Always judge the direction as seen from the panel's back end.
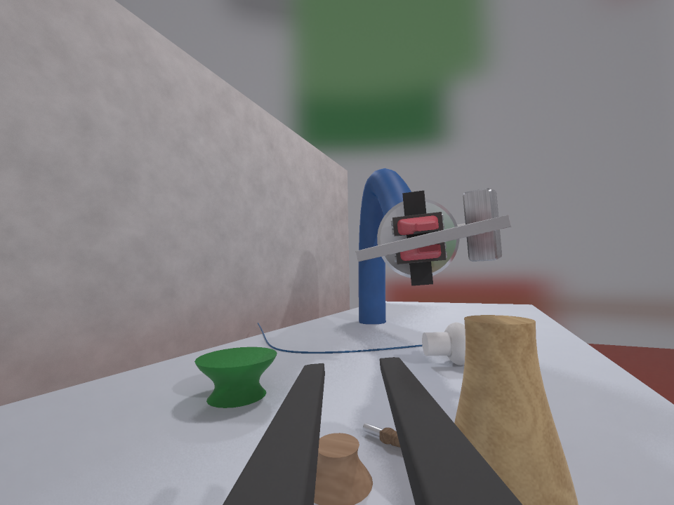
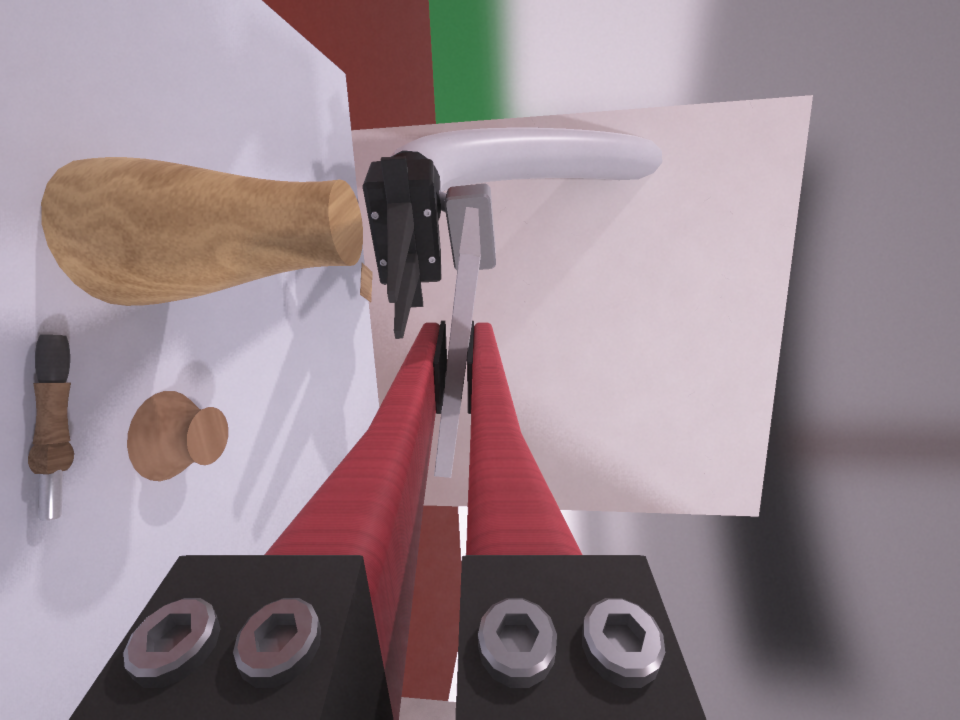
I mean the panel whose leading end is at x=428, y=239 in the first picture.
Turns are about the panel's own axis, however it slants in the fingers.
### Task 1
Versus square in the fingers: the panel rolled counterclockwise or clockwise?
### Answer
clockwise
